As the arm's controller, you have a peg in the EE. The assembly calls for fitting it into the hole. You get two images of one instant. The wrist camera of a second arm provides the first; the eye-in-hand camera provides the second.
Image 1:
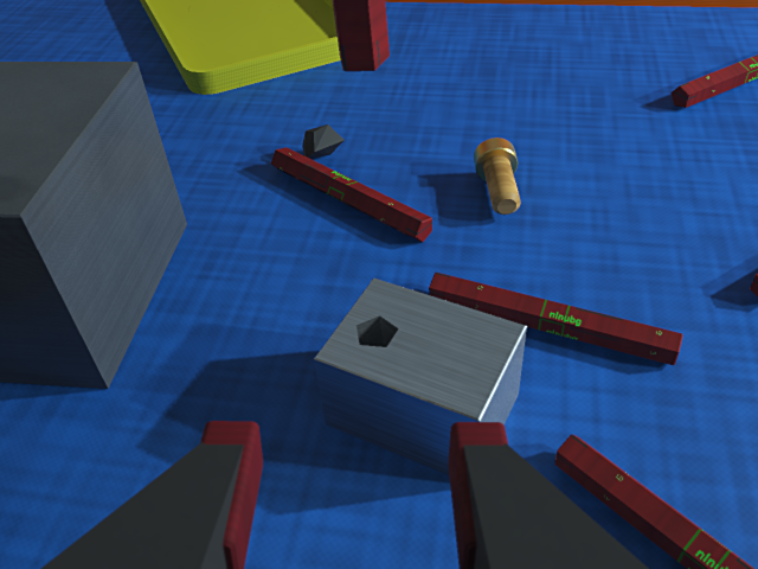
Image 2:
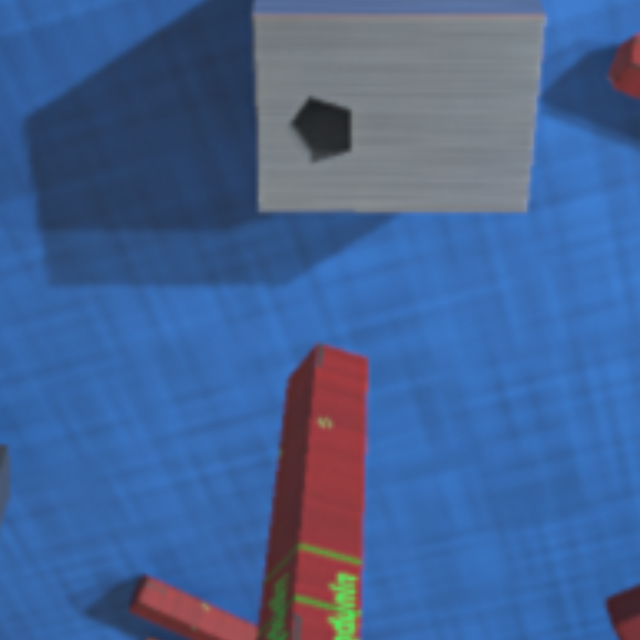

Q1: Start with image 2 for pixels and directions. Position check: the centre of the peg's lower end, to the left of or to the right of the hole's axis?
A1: Right
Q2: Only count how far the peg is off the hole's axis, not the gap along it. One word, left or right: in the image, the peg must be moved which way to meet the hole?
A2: left
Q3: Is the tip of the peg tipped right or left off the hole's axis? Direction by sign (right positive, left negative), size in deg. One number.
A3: 2
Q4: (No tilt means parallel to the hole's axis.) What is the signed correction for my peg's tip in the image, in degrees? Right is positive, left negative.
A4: -2°
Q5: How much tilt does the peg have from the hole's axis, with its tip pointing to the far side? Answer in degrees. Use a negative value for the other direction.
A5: 0
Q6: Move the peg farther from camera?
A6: Yes
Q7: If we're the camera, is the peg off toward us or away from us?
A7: toward us
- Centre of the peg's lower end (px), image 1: [363, 62]
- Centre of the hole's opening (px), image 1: [376, 332]
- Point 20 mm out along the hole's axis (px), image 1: [371, 284]
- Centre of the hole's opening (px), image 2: [321, 130]
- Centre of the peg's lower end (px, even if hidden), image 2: [331, 377]
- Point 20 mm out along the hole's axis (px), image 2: [320, 174]
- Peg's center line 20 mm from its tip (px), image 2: [325, 466]
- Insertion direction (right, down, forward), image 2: [0.00, -0.60, 0.80]
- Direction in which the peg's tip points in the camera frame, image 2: [0.04, -0.60, 0.80]
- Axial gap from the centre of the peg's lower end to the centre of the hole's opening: 87.7 mm
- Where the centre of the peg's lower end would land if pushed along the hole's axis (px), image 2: [333, 126]
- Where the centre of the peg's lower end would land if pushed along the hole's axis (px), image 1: [384, 332]
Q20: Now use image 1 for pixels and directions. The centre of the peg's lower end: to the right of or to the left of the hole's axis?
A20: Right
